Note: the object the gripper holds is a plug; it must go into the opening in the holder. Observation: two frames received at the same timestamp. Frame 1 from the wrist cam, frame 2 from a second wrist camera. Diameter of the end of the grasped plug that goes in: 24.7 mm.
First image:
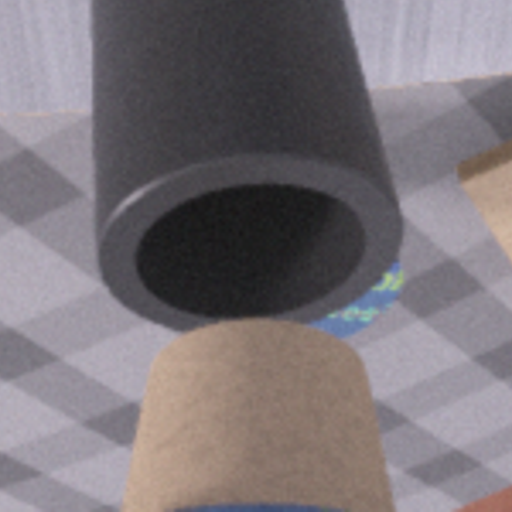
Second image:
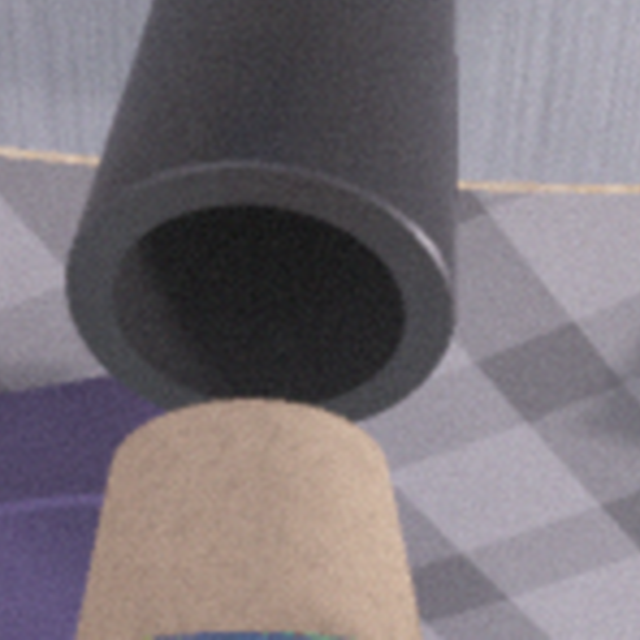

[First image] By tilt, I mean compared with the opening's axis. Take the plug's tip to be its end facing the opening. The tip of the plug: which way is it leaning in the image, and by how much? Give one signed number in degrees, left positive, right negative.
-6.3°

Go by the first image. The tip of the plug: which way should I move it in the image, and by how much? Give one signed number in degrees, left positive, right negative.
6.3°

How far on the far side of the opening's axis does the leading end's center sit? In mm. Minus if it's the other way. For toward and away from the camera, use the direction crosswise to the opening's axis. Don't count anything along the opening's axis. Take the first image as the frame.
-1.9

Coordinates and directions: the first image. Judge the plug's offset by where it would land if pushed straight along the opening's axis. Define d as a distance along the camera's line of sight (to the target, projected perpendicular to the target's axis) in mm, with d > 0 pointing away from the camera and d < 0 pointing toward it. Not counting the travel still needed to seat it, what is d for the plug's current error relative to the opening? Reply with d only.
-1.9

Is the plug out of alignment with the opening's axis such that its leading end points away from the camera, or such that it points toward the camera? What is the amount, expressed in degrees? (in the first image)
away, 4.8°

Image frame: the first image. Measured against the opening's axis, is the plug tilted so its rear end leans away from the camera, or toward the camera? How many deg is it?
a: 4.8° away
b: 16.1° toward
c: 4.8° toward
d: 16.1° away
c
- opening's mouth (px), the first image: [251, 256]
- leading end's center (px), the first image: [258, 383]
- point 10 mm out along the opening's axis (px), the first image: [262, 329]
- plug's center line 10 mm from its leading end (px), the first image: [258, 466]
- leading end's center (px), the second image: [249, 479]
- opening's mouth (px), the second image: [257, 313]
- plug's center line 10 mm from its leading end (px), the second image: [249, 584]
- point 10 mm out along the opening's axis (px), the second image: [243, 395]
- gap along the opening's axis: 17.7 mm
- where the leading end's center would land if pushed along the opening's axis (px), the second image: [273, 328]
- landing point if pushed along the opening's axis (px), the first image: [239, 247]

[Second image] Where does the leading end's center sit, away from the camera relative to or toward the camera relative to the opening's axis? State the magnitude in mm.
away, 1.7 mm

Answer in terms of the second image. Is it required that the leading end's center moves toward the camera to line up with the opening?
yes

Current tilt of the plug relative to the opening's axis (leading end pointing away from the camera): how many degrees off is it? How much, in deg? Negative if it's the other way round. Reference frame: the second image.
-3.6

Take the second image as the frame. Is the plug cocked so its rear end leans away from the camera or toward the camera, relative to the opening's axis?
away
